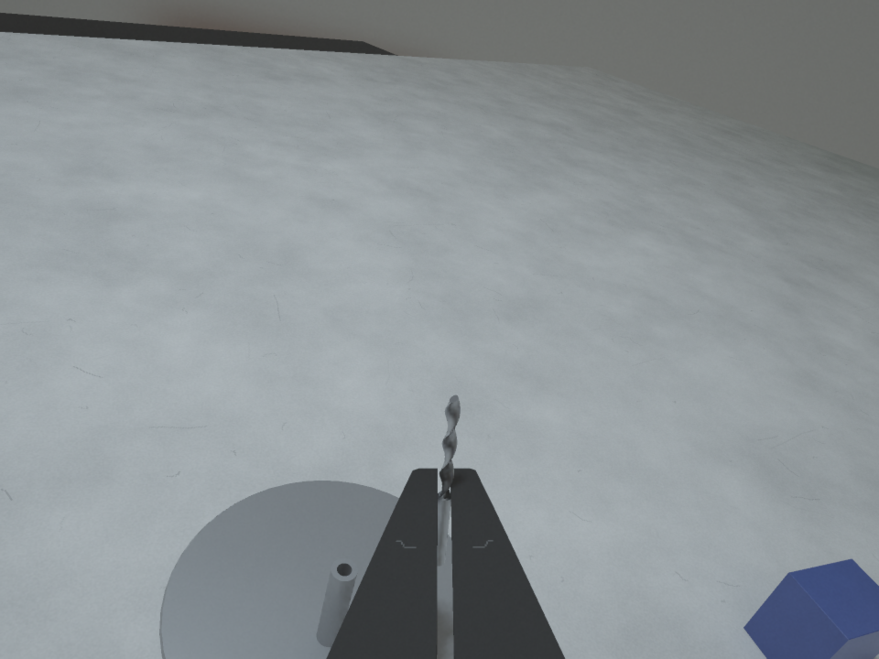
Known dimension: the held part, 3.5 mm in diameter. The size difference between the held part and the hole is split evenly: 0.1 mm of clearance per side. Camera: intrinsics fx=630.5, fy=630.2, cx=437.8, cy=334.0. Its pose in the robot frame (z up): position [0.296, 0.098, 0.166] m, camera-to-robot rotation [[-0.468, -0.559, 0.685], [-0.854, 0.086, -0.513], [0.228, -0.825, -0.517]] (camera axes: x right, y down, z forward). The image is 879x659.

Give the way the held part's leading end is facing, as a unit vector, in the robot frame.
[-0.15, -0.10, -0.98]
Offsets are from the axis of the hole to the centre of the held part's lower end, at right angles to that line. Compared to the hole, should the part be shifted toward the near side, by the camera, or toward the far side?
Toward the near side, 8 mm.
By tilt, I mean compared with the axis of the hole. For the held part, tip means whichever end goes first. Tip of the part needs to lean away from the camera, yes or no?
Yes
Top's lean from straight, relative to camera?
3° away from the camera.
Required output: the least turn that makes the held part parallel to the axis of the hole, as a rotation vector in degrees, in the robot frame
[6, -8, 0]
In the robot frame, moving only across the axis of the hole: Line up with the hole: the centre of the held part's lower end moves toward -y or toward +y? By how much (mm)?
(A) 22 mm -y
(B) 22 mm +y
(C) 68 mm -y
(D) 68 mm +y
B
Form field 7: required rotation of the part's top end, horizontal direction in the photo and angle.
Right, 10°
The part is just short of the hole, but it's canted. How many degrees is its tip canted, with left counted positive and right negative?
-10°
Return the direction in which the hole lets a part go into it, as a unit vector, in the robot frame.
[0.00, 0.00, -1.00]
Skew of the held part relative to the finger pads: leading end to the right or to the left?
left
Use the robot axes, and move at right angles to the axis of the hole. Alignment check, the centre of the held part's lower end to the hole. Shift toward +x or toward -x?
+x
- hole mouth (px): x=344, y=569
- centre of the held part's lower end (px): x=438, y=561
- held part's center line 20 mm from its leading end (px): x=443, y=502
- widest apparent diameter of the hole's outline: 15 px
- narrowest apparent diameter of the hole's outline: 13 px
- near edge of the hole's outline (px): x=342, y=575
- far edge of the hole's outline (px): x=346, y=563
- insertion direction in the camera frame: [-0.23, 0.82, 0.52]
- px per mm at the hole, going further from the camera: 3.5
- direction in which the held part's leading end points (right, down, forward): [-0.07, 0.88, 0.46]
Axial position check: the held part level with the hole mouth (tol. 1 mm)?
no
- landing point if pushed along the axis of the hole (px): x=434, y=570
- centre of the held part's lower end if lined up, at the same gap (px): x=346, y=560
